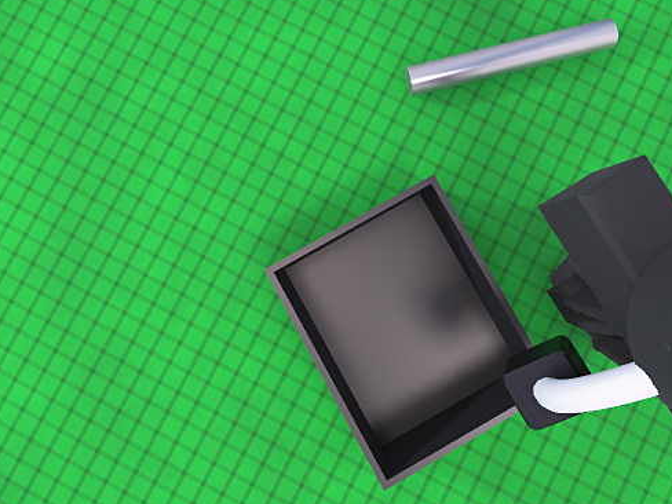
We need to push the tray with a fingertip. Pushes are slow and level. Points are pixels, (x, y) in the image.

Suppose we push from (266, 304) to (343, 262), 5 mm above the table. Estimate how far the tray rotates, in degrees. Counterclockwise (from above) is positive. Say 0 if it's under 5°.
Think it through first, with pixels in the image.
In the image, it goes mostly right.
The center of mass is at (403, 320).
The push's line passes above the center of mass.
Pushing right, above the center of mass, turns it clockwise.
Answer: -19
